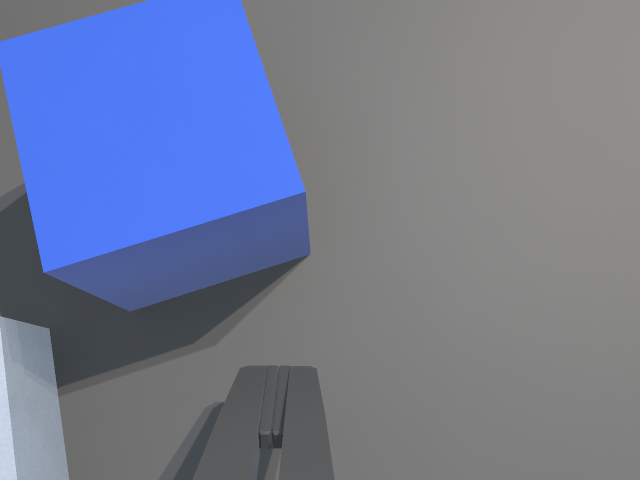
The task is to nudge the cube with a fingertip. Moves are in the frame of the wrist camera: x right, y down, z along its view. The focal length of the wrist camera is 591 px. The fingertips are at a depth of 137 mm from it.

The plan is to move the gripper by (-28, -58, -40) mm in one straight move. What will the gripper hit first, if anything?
The cube
